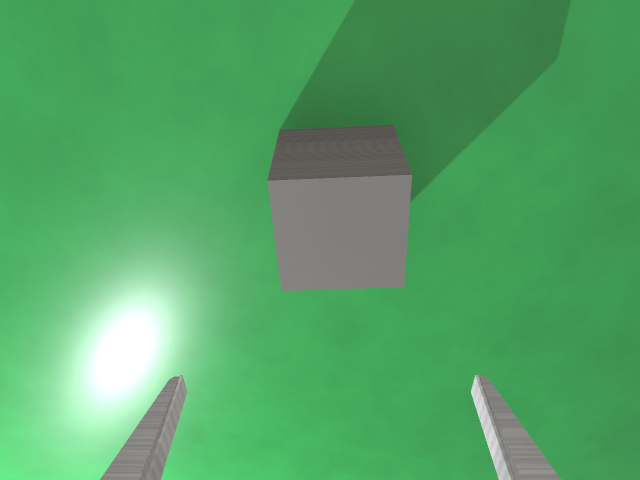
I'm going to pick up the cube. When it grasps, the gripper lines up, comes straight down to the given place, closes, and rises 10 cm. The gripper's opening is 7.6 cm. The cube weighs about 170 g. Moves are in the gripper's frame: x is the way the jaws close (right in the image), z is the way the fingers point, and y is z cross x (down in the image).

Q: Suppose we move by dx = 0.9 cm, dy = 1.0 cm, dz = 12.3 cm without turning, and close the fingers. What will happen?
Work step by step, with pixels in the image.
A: Open fingertips: (268, 195) and (420, 194)
Their height above the table: 1.9 cm
Way in: clear.
The fingers overlap it by 3.8 cm from their tips.
Width at the pads: 5.7 cm
Once gripped, the pads press on it head-on.
Weight: about 170 g
Center of mass: (339, 205), 0.1 cm horizontally from the middle of where it's gripped
The pads can hold that.
Answer: It's held firmly, and lifts cleanly.

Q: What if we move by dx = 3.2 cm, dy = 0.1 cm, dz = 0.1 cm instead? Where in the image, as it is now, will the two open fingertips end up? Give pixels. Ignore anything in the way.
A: (307, 383) and (592, 382)

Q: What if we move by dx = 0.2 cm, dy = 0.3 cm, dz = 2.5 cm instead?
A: (214, 323) and (456, 322)

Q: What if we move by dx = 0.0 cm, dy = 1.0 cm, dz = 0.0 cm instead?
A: (191, 406) and (466, 406)

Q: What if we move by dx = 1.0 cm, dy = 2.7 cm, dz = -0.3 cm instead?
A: (232, 452) and (494, 453)

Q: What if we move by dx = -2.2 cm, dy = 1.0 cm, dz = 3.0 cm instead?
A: (146, 331) and (374, 330)

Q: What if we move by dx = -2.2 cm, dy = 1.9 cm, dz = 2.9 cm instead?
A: (153, 349) and (374, 348)

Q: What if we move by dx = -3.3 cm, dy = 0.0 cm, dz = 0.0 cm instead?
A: (62, 383) and (347, 383)
